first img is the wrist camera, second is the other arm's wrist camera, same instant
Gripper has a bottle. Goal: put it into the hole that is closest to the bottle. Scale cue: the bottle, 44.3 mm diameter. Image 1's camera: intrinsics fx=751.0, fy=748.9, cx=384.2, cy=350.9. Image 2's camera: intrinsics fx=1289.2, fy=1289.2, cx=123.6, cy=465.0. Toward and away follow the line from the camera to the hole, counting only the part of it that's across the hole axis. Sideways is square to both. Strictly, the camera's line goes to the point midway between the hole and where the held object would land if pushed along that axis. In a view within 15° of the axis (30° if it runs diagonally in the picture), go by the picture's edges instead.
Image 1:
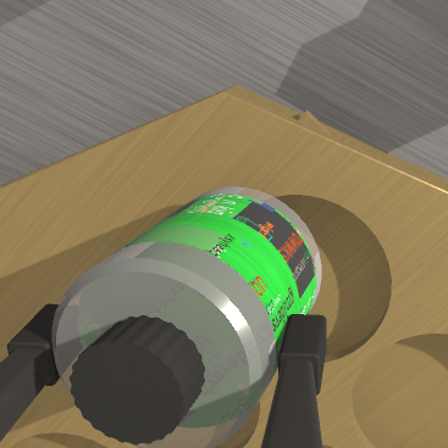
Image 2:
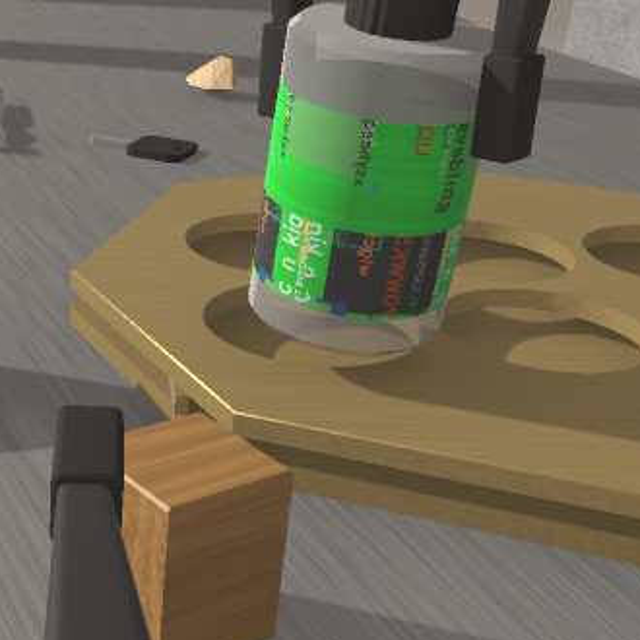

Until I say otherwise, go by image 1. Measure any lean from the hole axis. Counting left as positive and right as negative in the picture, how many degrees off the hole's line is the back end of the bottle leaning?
4.5°

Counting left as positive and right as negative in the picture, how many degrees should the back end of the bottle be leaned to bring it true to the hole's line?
-4.5°

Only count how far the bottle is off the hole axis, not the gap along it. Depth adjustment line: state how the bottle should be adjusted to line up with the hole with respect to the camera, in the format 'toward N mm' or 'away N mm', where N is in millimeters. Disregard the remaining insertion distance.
away 1.4 mm

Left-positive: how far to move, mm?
-16.6 mm

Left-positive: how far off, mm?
16.6 mm

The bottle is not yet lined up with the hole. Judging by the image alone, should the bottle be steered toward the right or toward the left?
Toward the right
